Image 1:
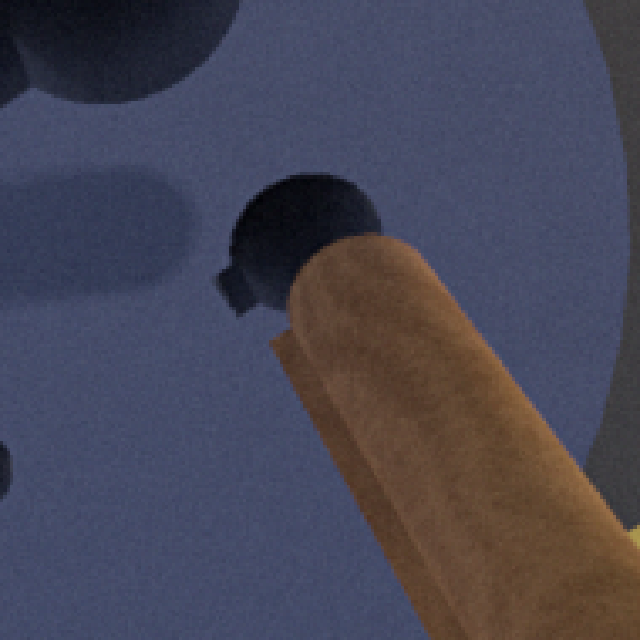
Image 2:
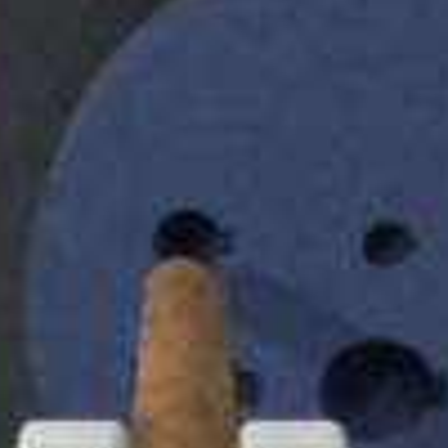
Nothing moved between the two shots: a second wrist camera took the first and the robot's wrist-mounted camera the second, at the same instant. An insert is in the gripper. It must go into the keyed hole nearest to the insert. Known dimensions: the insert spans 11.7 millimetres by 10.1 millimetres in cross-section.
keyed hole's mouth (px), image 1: (305, 244)
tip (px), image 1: (360, 301)
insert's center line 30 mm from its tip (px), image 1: (513, 535)
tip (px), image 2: (179, 290)
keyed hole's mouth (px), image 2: (188, 243)
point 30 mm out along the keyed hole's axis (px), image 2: (187, 321)
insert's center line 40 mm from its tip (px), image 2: (177, 408)
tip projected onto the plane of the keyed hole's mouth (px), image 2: (180, 252)
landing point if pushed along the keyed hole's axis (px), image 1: (307, 218)

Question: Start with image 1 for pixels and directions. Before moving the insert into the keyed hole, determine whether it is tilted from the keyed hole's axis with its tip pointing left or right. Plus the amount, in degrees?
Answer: left, 2 deg

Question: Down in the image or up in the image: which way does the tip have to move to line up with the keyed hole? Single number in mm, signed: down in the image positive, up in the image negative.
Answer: +2.0

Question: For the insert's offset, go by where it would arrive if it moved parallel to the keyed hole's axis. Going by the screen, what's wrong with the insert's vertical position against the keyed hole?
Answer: It's high

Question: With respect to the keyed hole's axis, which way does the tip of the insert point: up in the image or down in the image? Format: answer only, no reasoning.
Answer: up

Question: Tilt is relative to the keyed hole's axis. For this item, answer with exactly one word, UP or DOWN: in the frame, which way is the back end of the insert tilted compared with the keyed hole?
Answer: DOWN

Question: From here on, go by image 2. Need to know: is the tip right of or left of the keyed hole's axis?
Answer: left
